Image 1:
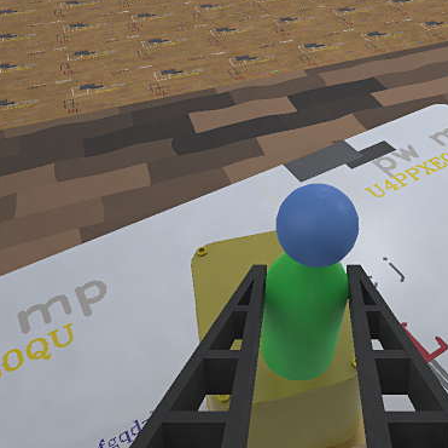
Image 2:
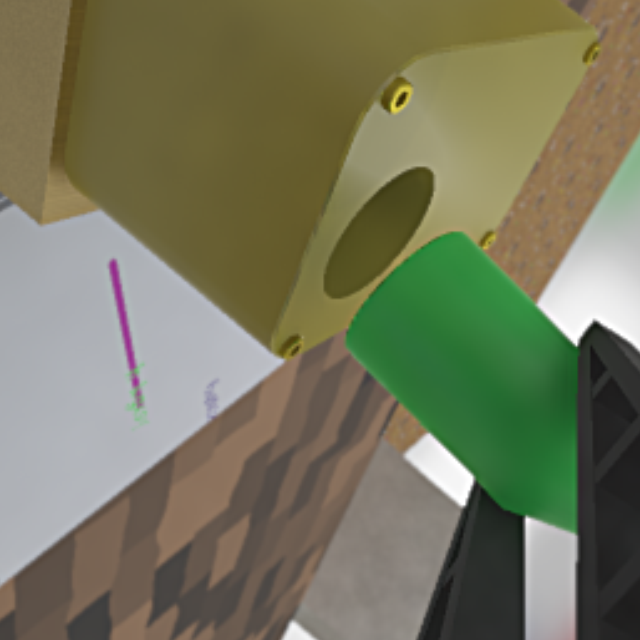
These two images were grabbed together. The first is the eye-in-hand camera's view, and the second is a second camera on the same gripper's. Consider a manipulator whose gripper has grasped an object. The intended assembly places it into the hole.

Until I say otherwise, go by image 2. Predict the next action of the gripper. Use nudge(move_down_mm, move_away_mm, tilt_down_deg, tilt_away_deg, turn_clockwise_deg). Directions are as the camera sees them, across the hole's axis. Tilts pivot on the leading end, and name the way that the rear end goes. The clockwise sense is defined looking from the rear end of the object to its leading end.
nudge(-4.5, 9.9, -6, -1, 0)
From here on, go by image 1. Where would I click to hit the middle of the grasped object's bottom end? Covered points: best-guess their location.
(297, 346)
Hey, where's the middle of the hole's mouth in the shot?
(296, 339)
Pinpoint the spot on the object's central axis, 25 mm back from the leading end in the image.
(304, 301)
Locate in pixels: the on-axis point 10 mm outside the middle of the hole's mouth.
(296, 323)
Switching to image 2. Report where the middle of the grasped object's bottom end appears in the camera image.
(405, 290)
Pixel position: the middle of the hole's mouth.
(381, 234)
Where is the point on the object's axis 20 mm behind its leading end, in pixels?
(495, 381)
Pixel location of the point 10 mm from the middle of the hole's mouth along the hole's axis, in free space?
(426, 271)
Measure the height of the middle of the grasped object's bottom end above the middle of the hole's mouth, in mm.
12.3
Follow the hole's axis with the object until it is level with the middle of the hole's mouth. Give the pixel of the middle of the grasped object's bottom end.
(346, 241)
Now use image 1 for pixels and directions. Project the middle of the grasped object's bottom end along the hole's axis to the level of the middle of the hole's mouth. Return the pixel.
(297, 366)
